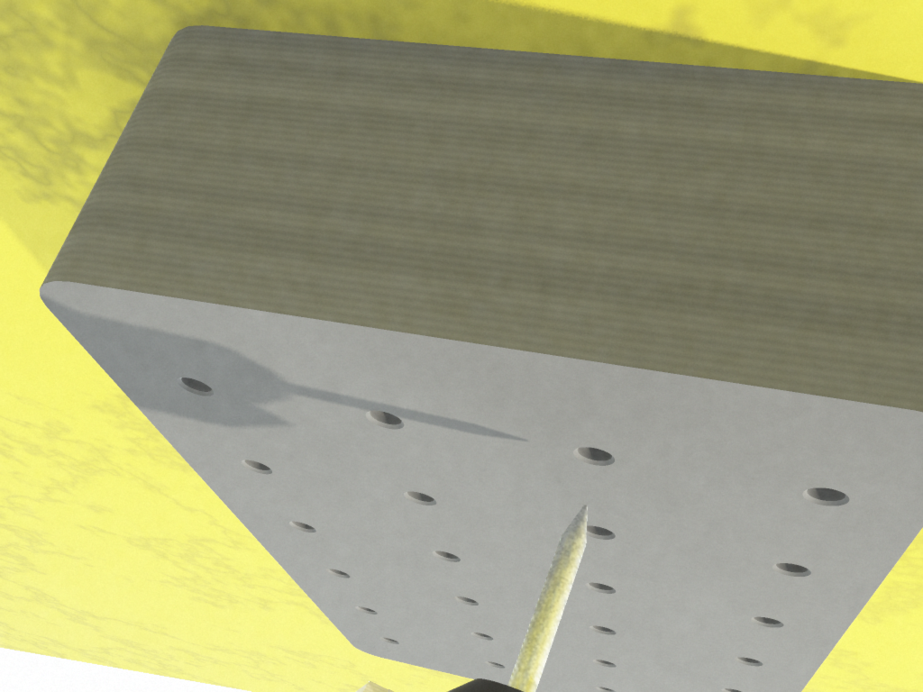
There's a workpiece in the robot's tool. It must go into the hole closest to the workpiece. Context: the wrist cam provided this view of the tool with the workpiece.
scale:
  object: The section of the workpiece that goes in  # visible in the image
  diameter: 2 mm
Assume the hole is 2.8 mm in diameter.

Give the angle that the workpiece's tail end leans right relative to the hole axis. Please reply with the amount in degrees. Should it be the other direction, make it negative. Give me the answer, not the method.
-7
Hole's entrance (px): (593, 456)
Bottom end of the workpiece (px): (585, 505)
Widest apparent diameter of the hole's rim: 35 px
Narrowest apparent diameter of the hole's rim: 14 px
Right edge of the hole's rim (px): (611, 460)
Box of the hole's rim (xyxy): [576, 448, 611, 464]
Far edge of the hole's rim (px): (592, 463)
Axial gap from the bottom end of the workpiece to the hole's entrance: 4.3 mm
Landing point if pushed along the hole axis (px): (595, 456)
